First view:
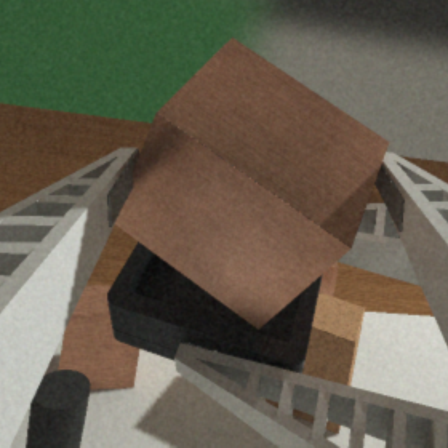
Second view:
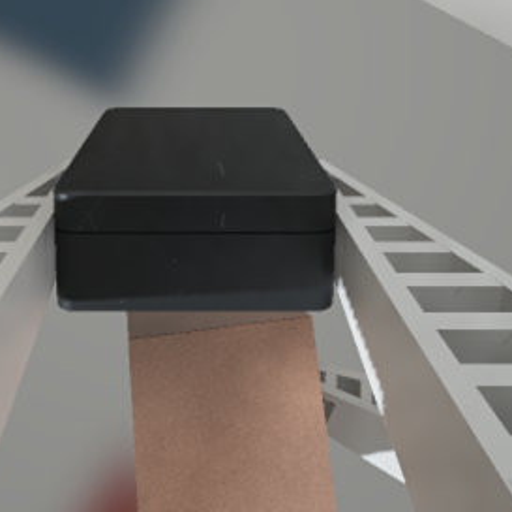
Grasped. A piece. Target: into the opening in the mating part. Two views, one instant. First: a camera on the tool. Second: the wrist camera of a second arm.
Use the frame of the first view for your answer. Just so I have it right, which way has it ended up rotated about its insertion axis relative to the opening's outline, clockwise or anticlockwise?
Clockwise
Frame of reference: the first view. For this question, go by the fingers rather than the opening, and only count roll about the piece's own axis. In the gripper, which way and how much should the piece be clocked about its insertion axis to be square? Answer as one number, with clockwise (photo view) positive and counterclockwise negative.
-26.4°
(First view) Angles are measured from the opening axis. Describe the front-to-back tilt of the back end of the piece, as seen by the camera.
Leaning toward the camera
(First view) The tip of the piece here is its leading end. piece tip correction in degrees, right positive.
18.0
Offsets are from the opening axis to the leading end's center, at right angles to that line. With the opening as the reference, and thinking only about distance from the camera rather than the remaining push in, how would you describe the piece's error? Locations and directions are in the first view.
Closer to the camera than the target
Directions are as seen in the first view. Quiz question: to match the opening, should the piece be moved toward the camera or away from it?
Away from it
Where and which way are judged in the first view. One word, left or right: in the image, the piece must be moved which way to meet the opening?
right
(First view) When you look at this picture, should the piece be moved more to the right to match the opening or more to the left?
right
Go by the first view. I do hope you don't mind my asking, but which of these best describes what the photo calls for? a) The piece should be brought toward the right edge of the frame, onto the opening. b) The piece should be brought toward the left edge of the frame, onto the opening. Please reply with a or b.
a
